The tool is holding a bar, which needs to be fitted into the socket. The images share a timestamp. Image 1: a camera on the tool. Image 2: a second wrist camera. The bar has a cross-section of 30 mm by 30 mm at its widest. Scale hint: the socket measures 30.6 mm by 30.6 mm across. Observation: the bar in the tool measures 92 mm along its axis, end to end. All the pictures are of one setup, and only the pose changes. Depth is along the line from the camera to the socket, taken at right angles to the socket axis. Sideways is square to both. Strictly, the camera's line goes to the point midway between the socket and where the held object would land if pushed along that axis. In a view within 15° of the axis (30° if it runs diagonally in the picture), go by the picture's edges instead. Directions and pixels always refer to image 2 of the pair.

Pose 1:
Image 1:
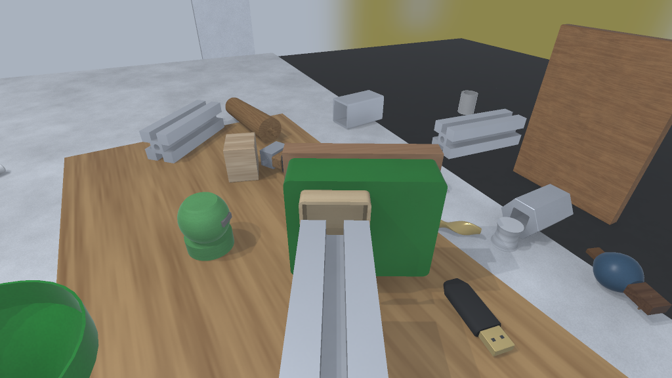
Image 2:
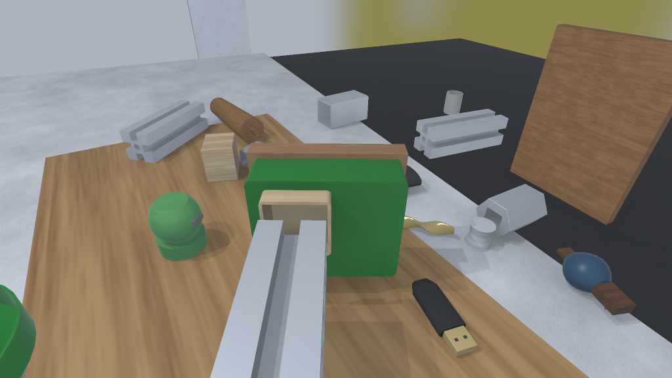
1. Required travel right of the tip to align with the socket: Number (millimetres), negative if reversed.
0
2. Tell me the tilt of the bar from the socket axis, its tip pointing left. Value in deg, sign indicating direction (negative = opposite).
0.0
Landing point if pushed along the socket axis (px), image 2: x=296, y=230

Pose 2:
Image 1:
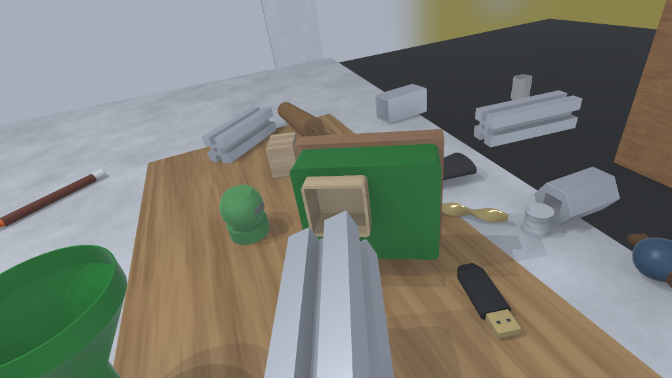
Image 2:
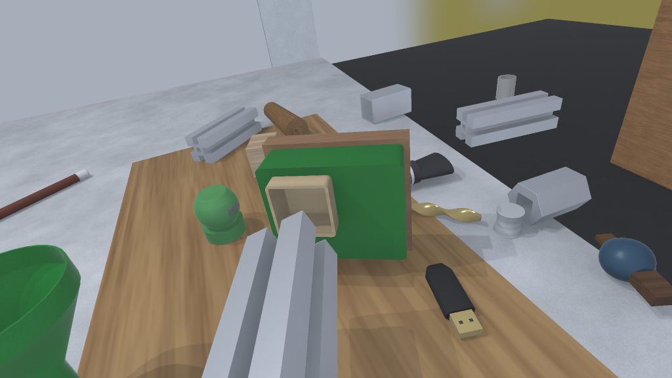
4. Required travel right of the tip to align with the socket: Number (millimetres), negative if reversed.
-3
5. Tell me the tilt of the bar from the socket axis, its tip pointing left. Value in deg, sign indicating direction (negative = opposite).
9.0
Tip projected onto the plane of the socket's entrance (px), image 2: x=307, y=209

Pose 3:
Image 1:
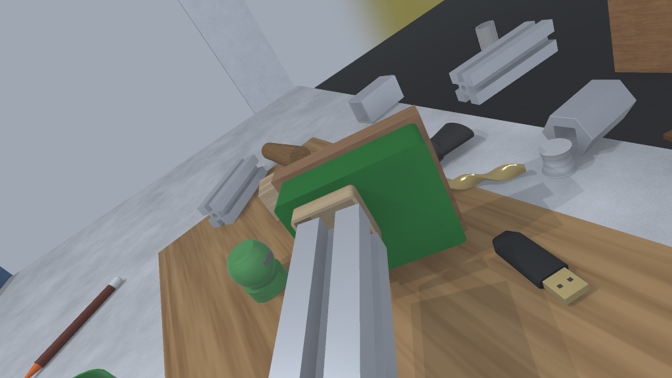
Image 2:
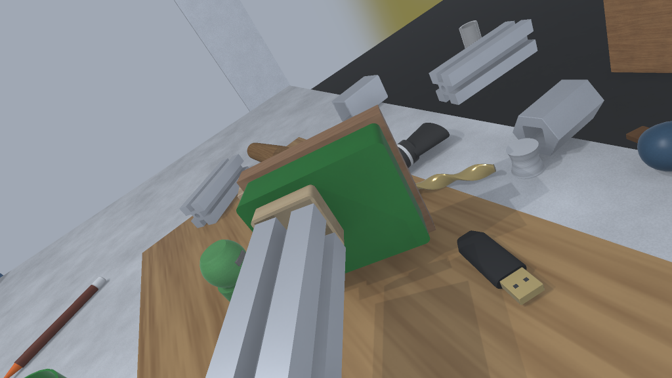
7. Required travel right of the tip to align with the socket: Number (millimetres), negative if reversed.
-2
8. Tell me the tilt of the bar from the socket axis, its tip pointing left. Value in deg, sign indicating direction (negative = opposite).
-1.0
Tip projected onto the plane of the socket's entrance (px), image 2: x=302, y=225

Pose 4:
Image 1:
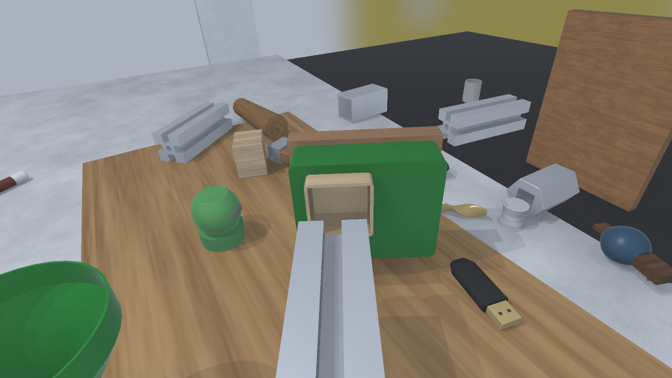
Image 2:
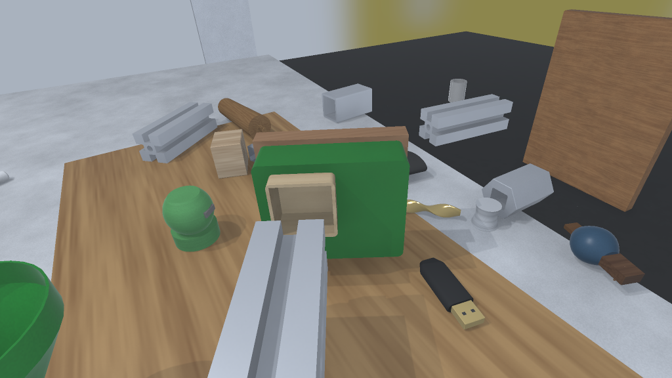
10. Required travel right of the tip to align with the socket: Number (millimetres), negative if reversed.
2
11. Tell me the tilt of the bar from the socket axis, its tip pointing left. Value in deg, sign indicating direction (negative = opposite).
0.2
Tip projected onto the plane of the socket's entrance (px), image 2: x=297, y=217

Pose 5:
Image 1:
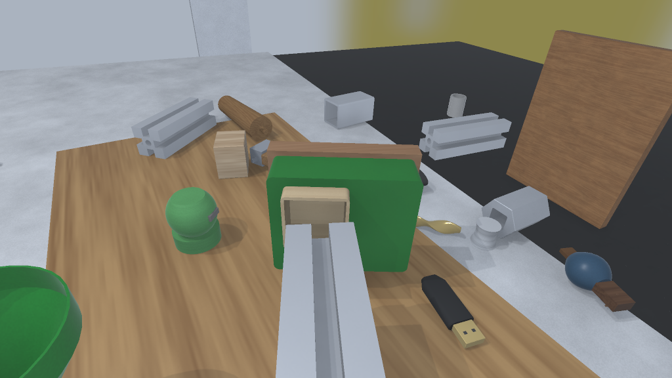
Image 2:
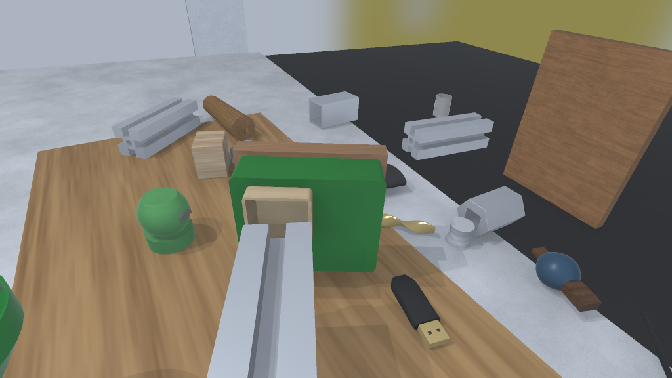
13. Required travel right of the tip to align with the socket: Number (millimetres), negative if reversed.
-3
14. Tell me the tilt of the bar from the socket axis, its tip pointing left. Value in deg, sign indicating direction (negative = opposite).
4.2
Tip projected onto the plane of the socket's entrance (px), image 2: x=285, y=224
